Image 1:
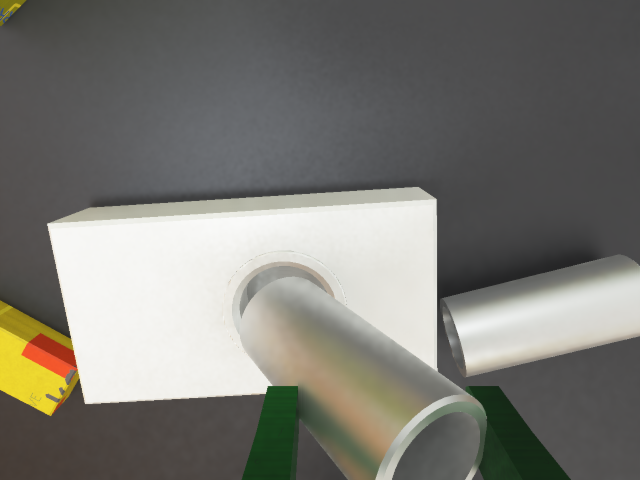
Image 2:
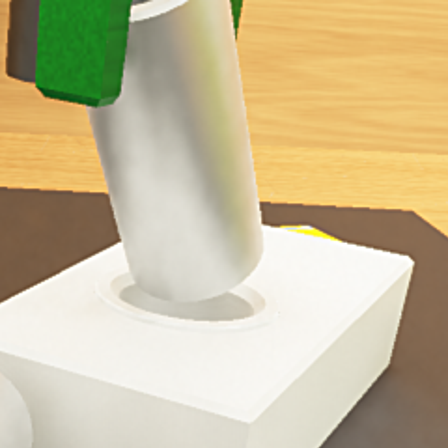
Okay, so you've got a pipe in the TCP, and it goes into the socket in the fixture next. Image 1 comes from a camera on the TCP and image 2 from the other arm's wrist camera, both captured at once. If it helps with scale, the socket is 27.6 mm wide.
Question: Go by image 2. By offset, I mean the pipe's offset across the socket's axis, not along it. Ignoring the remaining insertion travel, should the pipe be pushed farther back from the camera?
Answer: Yes.
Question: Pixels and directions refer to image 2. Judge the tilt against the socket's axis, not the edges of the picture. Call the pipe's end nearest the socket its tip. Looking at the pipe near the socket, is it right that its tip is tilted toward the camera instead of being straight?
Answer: No
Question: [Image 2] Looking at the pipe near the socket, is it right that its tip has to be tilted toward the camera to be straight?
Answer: Yes
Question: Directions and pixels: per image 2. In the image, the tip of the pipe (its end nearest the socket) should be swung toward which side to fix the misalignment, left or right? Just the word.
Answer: left
